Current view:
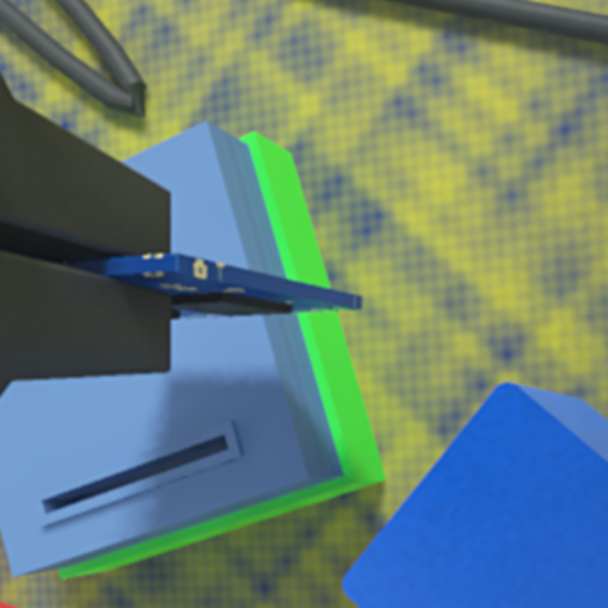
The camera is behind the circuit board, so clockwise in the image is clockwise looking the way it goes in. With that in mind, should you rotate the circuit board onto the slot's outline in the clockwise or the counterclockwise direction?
Rotate it in the counterclockwise direction.

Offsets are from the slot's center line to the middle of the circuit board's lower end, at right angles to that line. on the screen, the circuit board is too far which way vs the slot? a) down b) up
b

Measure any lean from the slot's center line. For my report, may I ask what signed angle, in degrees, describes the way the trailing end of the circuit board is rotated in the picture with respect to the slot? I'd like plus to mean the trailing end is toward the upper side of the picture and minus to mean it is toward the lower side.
-3°

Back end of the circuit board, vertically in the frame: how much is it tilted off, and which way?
3°, down

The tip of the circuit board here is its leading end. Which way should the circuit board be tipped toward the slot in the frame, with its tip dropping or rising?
dropping

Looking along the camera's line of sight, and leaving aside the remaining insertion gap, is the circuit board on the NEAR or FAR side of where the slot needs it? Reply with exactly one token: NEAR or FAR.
NEAR
